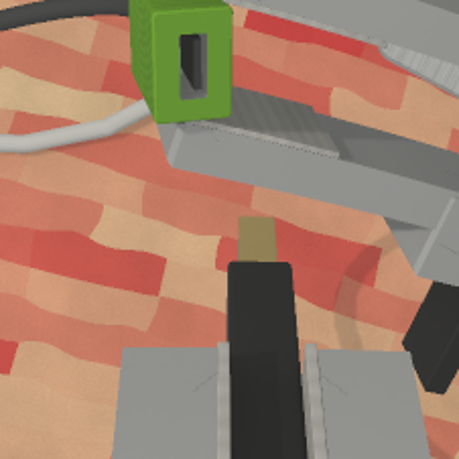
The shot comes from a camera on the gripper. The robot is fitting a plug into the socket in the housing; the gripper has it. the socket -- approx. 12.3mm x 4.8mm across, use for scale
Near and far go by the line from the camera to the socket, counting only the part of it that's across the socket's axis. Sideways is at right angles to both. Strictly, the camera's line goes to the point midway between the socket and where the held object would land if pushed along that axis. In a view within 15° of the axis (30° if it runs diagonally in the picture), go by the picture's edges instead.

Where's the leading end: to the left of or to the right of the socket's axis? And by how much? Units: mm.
6 mm left

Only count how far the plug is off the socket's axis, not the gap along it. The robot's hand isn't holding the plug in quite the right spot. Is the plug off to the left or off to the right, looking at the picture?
It's off to the left.

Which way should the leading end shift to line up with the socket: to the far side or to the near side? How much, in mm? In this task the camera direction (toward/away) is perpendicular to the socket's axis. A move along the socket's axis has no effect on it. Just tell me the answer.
1 mm to the near side

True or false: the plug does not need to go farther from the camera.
True

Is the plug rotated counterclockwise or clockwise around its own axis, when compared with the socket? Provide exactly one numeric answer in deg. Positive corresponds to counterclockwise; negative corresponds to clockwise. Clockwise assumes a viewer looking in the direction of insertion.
0

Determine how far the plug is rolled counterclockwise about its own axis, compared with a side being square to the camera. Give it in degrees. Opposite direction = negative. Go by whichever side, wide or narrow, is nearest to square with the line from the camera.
-4
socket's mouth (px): (193, 66)
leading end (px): (255, 254)
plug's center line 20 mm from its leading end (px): (259, 351)
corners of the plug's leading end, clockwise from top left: (238, 215), (274, 216), (270, 291), (236, 291)
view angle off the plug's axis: 34°
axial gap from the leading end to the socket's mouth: 57 mm
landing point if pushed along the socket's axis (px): (167, 87)
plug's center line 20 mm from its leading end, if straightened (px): (300, 343)
